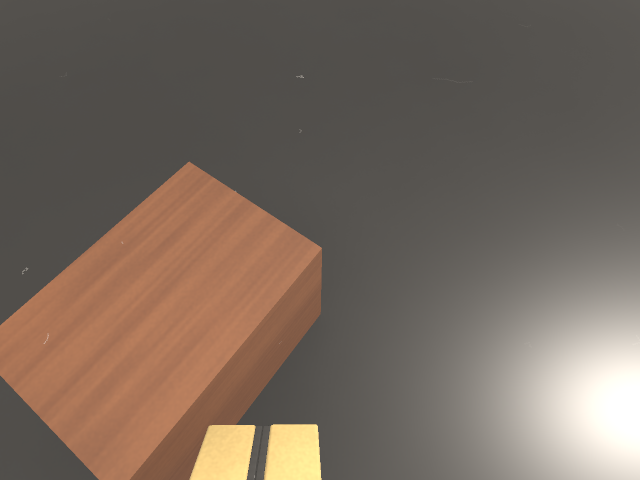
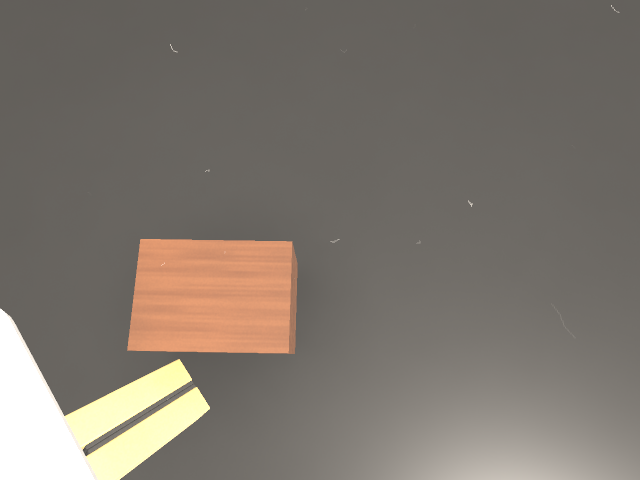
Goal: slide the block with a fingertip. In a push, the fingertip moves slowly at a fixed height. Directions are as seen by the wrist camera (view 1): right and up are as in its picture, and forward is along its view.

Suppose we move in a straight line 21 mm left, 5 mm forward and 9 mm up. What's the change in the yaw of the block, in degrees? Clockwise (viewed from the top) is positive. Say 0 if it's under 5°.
27

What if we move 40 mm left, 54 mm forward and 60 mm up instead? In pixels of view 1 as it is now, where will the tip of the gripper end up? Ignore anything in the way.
[167, 194]

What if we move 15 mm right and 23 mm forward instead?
[333, 409]
